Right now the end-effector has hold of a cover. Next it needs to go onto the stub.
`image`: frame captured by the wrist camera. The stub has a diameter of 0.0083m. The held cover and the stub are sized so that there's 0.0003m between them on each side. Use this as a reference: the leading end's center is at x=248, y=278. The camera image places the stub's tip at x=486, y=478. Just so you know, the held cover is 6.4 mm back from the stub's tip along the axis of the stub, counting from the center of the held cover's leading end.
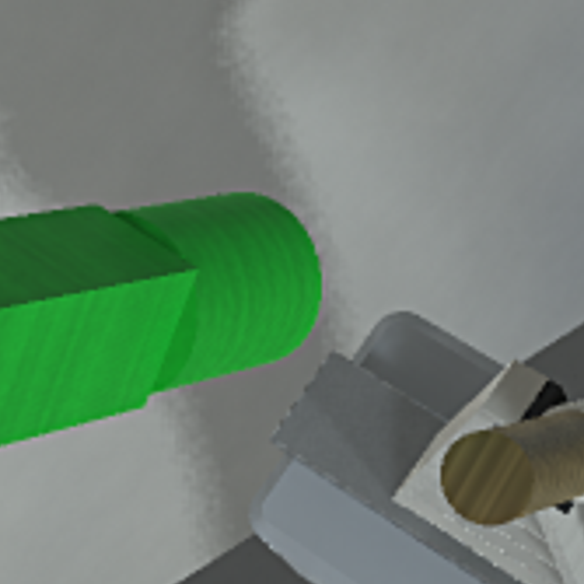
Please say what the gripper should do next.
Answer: Swing the cover's tail end 5 deg up in the image and 12 deg toward the camera, pivoting on its leading end. Shift the cover 20.4 mm down in the image and 16.5 mm toward the camera. Then slide it straight on.
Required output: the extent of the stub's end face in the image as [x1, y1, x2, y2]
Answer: [440, 430, 533, 525]
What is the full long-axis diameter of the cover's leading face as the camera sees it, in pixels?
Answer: 174
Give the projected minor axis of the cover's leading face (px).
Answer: 143
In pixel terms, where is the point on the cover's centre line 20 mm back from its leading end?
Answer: x=112, y=306
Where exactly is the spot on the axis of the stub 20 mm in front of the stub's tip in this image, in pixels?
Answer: x=408, y=501
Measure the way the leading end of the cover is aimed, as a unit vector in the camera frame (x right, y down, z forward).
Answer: [0.68, -0.10, 0.72]
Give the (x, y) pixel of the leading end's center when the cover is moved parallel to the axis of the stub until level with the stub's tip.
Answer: x=276, y=277
